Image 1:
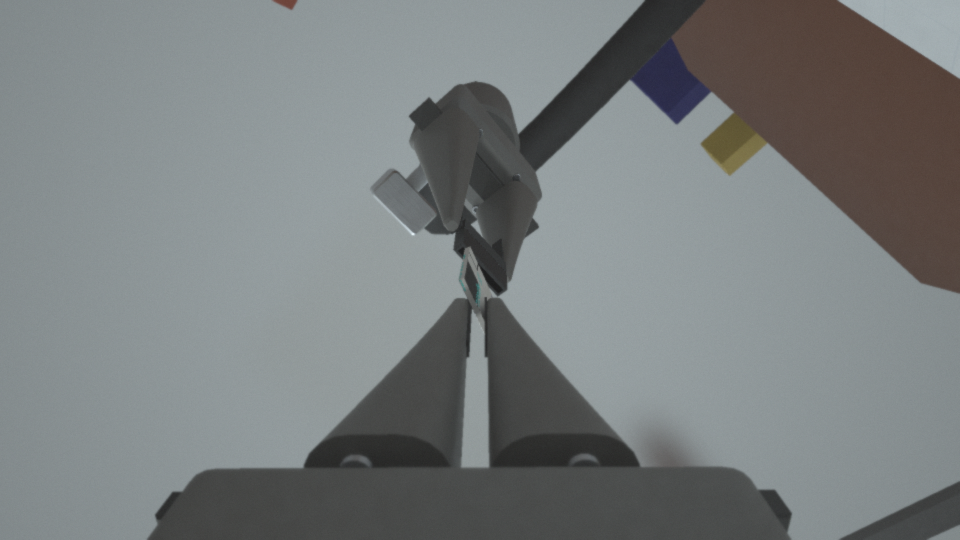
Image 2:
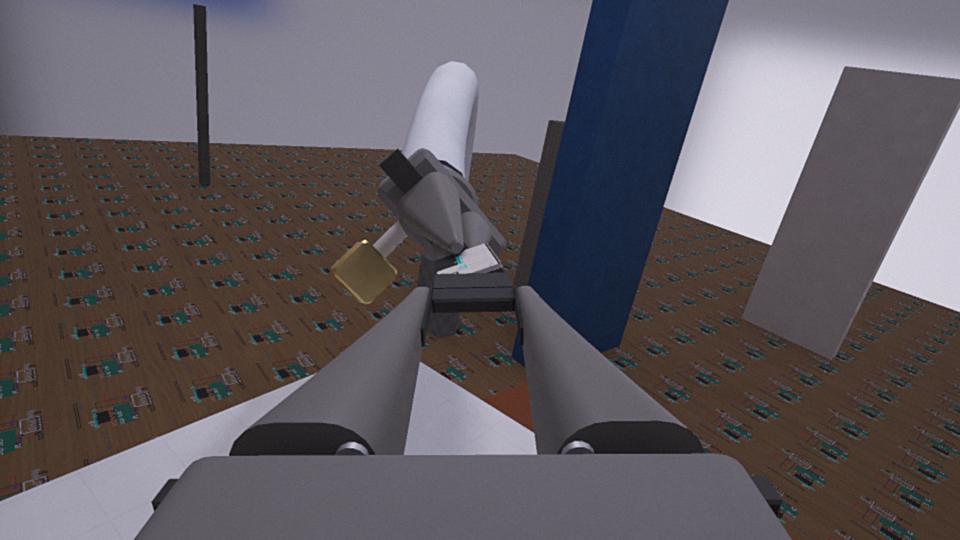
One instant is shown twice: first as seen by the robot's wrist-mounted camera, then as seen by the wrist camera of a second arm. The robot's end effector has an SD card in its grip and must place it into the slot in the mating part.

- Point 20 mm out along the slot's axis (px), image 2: (471, 260)
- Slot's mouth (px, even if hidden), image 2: (472, 279)
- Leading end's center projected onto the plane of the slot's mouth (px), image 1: (480, 270)
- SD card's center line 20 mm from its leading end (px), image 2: (464, 261)
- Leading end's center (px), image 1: (480, 275)
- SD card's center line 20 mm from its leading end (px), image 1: (477, 295)
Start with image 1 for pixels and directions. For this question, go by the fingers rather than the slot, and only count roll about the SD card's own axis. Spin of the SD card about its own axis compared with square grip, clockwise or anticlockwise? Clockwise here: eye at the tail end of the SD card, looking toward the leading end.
Anticlockwise
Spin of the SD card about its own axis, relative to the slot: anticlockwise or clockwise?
Clockwise
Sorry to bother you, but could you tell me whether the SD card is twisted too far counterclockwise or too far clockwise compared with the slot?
Clockwise
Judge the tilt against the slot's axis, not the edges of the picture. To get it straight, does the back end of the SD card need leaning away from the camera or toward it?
Away from the camera
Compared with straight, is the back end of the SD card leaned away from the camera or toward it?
Toward the camera
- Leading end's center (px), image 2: (471, 275)
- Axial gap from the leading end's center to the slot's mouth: 3 mm
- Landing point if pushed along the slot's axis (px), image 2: (471, 278)
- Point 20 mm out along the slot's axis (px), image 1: (480, 298)
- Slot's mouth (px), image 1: (480, 270)
